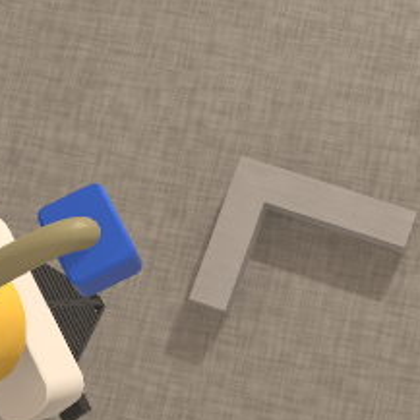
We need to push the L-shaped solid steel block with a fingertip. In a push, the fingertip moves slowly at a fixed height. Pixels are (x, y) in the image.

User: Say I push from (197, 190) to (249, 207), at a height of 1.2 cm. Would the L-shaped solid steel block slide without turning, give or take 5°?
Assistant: Yes.

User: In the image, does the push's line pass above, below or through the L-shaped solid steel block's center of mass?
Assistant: Through it

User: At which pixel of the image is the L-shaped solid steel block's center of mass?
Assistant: (287, 223)

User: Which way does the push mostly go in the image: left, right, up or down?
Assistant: right
